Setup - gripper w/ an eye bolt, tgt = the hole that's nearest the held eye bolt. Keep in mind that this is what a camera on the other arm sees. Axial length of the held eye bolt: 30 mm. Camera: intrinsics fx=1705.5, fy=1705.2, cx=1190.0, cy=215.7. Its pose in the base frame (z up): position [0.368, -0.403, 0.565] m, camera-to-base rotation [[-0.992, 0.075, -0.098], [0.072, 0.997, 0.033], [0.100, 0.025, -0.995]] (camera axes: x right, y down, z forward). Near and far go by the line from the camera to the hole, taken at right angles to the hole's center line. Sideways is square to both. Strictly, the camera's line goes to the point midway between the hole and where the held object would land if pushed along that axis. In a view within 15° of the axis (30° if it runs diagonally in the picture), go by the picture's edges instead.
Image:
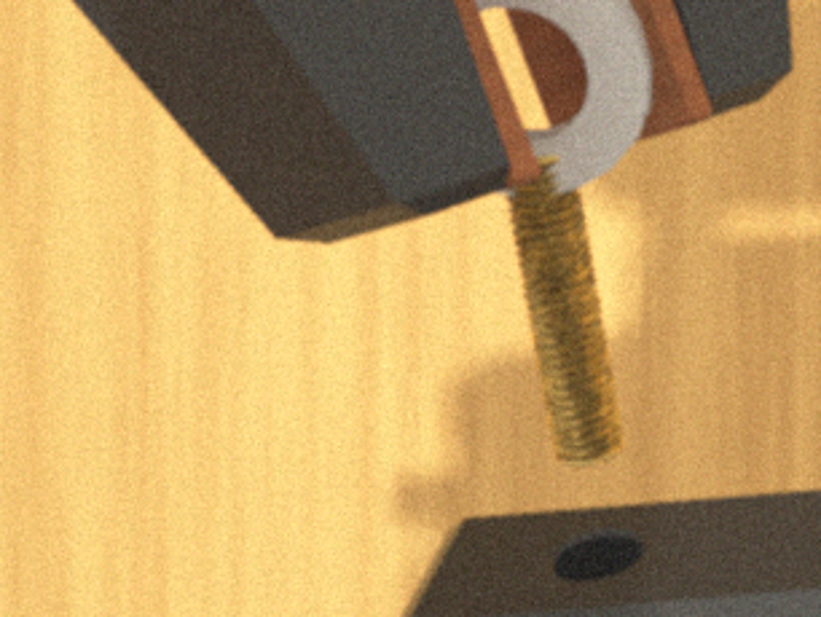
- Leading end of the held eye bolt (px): (589, 451)
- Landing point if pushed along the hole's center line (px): (605, 534)
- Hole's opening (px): (597, 554)

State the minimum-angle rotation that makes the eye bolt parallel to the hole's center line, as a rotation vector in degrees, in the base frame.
[0, 0, 0]

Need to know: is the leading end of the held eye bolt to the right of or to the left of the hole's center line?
Right

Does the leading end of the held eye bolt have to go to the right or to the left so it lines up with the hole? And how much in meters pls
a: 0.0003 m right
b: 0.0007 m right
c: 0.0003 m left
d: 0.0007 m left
d
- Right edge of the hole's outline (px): (641, 544)

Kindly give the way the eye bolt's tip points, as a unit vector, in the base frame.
[0.01, 0.94, -0.34]
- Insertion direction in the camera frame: [0.03, 0.93, 0.37]

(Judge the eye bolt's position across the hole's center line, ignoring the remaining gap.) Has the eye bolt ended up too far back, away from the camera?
Yes
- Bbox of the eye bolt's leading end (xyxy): [553, 434, 625, 468]

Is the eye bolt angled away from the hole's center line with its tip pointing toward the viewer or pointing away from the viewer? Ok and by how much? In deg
0°
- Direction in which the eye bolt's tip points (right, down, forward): [0.03, 0.93, 0.37]

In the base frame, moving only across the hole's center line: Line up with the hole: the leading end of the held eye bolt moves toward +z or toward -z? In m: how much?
0.0020 m +z
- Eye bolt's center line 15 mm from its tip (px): (546, 210)
